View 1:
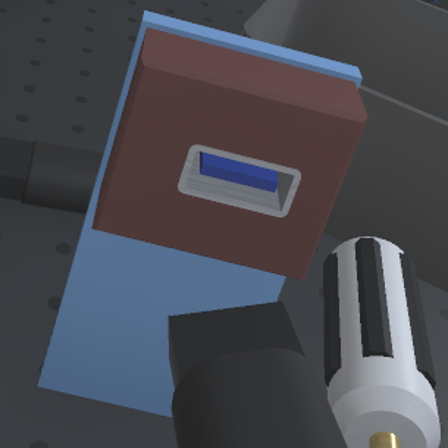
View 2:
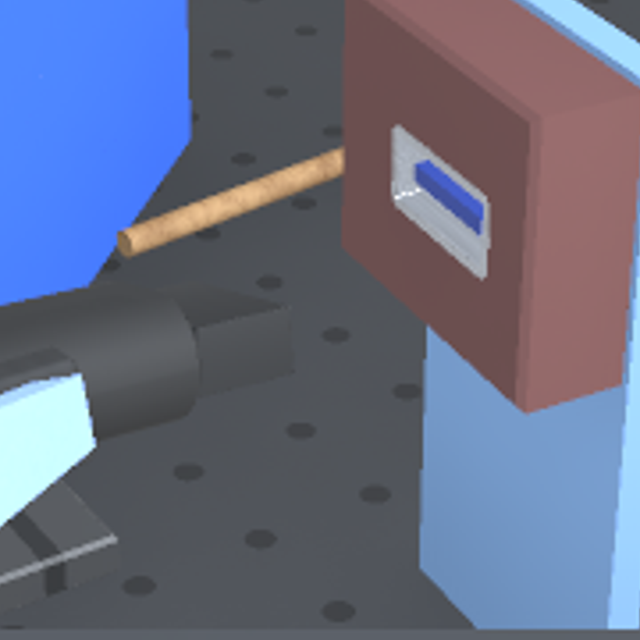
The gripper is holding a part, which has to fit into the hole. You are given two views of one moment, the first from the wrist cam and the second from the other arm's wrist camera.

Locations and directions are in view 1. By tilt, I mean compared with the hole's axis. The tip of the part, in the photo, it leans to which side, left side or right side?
left
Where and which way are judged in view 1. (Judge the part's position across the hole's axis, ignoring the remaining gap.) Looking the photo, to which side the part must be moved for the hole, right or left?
Right
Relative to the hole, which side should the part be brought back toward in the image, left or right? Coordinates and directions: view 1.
Right
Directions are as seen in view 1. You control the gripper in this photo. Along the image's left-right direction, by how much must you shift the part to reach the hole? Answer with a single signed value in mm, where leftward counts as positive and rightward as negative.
-3.0 mm
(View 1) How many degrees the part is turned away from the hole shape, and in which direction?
16° counterclockwise
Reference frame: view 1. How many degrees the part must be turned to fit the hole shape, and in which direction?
16° clockwise
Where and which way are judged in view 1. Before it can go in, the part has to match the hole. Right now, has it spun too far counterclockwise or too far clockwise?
counterclockwise
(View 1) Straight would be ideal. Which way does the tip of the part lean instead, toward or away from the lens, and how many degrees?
Away from the lens, 4°
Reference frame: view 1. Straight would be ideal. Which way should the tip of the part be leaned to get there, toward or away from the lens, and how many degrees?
Toward the lens, 4°
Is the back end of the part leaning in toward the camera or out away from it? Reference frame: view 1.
toward
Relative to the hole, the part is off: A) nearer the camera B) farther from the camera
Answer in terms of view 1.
B
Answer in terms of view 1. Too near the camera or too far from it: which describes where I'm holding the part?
Too far from it.
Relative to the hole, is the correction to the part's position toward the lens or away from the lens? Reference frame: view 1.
Toward the lens
